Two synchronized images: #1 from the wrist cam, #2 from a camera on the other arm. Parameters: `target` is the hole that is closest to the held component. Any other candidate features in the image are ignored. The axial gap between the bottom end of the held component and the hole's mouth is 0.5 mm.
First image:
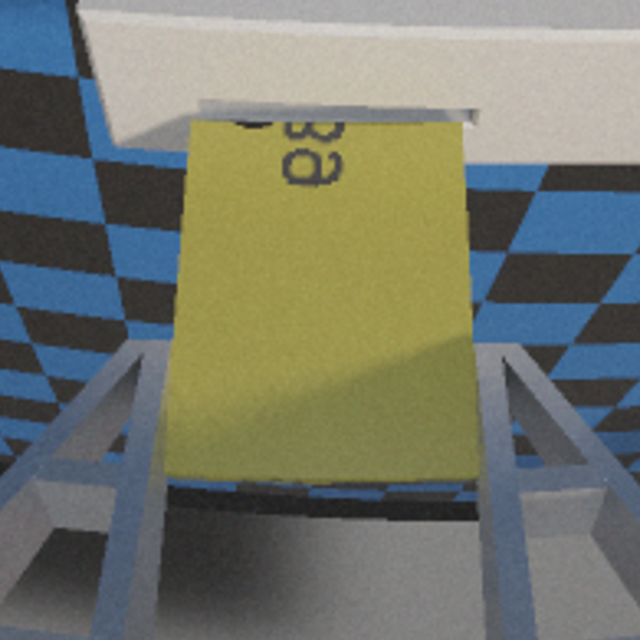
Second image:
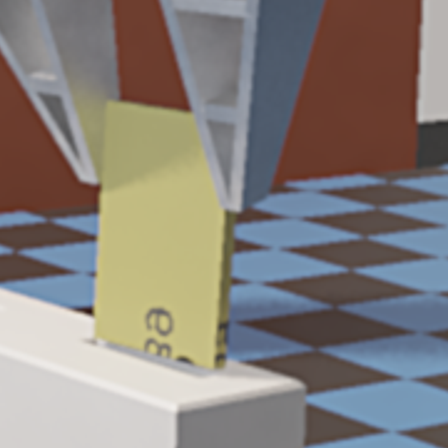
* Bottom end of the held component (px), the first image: x=326, y=126
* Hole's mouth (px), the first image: x=335, y=115
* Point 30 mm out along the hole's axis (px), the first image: x=322, y=443
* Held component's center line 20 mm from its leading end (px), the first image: x=323, y=340
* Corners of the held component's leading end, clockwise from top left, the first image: x=191, y=118, x=461, y=120, x=460, y=130, x=194, y=129
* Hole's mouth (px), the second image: x=146, y=357
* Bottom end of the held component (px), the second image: x=157, y=353
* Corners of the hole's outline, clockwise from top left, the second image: x=81, y=340, x=97, y=337, x=215, y=374, x=199, y=377
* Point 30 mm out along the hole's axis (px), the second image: x=152, y=130
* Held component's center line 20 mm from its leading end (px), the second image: x=167, y=202
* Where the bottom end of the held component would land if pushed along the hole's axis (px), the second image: x=157, y=357
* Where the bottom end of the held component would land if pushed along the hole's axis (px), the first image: x=326, y=122

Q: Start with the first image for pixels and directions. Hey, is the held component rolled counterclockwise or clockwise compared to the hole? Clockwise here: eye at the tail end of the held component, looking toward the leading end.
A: Counterclockwise

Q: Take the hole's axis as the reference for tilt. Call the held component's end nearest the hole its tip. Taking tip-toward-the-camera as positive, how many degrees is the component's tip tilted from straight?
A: 4 degrees

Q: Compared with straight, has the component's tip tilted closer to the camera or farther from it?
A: Closer to the camera.

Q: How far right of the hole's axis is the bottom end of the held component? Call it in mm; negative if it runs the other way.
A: -0.8

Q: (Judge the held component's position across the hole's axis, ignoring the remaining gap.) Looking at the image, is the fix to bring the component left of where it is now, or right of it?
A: The fix is to bring it right.

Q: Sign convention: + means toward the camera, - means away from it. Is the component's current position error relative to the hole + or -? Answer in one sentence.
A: The error is -.

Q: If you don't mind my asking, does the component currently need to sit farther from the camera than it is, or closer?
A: closer

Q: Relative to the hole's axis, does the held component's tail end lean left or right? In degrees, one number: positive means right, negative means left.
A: 1
